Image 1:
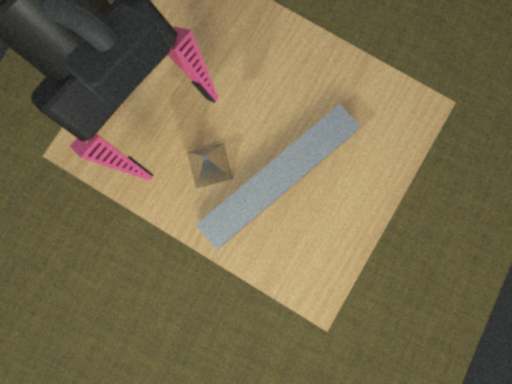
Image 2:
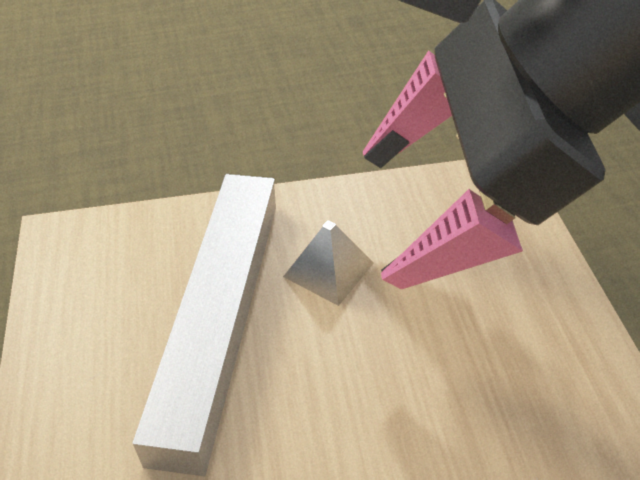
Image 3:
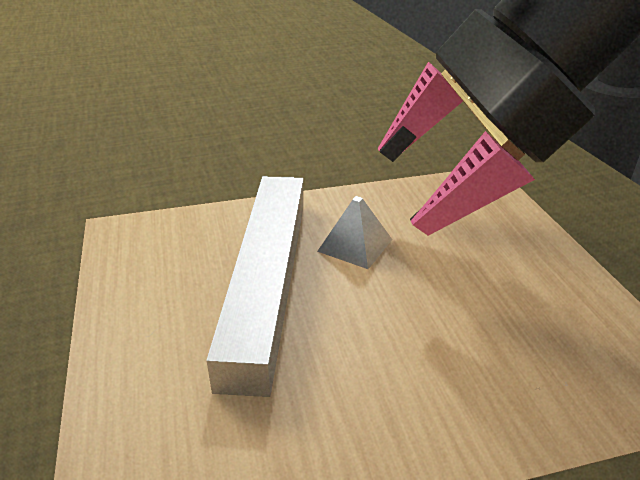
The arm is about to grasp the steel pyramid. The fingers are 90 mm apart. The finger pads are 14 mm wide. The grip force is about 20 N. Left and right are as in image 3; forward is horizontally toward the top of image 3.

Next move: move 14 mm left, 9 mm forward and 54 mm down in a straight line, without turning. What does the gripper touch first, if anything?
The table
